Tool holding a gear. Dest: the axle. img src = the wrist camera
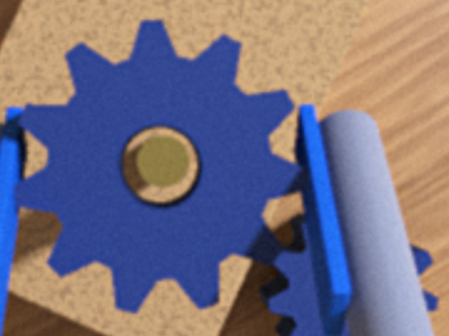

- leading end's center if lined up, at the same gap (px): [167, 165]
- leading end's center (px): [159, 164]
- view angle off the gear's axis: 1°
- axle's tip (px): [163, 161]
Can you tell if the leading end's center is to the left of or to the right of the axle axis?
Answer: left
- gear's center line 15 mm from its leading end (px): [159, 166]
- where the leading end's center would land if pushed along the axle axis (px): [156, 160]
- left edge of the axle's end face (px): [137, 161]
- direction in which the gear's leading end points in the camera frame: [0.00, 0.01, 1.00]
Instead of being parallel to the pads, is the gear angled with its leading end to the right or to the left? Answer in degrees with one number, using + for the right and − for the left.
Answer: 0
